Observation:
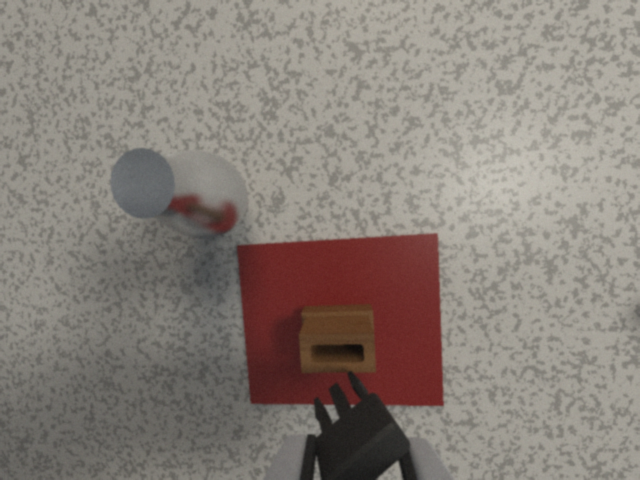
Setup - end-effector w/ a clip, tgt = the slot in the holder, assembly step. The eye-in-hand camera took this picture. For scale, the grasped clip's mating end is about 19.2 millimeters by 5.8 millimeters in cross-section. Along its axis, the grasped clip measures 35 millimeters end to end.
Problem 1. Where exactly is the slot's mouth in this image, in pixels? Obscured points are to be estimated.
x=337, y=353
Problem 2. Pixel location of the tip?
x=336, y=390
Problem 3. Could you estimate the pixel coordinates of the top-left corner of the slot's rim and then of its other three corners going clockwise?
x=310, y=344, x=363, y=343, x=364, y=362, x=311, y=362
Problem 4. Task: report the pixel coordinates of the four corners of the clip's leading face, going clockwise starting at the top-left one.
x=313, y=399, x=350, y=369, x=359, y=382, x=322, y=412
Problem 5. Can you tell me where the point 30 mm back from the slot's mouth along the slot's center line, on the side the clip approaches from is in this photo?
x=334, y=407
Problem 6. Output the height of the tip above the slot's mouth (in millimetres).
5 mm
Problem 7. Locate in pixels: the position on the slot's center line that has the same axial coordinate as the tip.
x=336, y=360
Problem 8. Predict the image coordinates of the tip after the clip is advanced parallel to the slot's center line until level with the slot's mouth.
x=336, y=382
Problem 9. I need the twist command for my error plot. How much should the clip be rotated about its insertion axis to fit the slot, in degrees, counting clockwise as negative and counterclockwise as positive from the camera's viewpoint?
-30.9°
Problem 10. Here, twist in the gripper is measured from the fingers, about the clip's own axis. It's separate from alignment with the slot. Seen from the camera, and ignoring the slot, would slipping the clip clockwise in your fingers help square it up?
Yes
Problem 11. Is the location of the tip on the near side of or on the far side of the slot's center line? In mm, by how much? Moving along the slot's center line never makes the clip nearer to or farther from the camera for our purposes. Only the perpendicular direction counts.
far side, 12 mm
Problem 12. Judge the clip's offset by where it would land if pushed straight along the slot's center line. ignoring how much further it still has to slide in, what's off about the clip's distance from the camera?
it's too far
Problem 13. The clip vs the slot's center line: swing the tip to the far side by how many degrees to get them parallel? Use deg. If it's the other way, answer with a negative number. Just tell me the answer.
-6.6
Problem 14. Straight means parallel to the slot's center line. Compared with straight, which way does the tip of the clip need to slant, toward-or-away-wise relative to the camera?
Toward the camera
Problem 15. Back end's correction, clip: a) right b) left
b
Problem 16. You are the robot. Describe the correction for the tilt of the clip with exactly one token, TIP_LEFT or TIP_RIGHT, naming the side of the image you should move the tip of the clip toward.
TIP_RIGHT
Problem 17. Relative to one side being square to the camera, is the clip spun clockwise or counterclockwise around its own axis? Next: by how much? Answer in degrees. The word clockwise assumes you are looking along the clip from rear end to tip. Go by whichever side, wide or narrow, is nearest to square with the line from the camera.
counterclockwise, 12.2°
